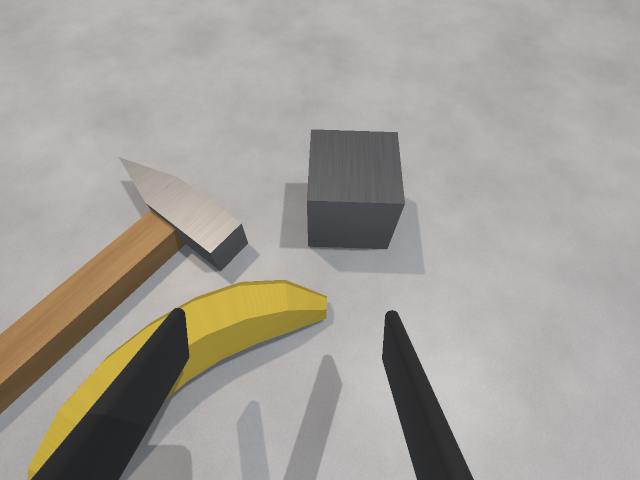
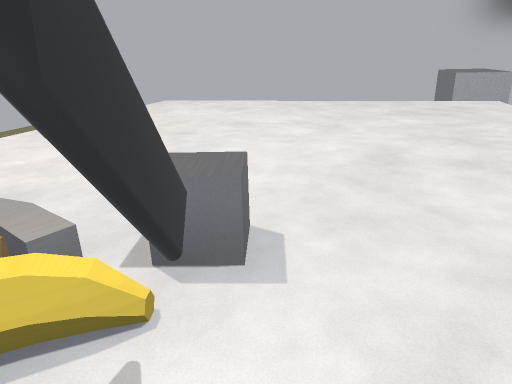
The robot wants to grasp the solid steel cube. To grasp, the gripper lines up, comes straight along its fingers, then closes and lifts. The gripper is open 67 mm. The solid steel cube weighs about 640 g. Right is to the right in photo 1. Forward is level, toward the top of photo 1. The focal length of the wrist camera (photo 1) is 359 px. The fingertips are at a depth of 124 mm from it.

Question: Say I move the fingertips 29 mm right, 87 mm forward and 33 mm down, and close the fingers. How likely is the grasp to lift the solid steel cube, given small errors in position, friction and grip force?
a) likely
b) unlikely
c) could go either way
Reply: a

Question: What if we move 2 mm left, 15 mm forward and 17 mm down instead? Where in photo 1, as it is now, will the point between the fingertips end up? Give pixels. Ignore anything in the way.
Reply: [285, 307]

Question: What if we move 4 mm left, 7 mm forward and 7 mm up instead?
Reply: [274, 308]

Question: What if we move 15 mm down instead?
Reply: [288, 344]

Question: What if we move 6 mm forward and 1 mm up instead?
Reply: [286, 318]

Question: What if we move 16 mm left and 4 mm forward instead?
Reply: [239, 322]

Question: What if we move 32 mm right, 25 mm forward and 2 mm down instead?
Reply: [373, 271]

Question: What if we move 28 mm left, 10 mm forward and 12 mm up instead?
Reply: [199, 295]
